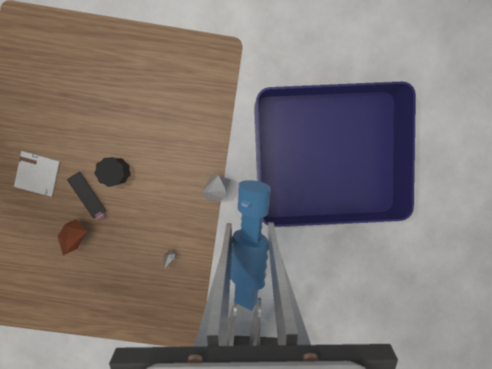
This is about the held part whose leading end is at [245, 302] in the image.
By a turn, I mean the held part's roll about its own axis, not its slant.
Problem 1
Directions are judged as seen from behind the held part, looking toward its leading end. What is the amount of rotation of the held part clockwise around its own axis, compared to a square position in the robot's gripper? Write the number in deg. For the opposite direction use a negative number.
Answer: 29
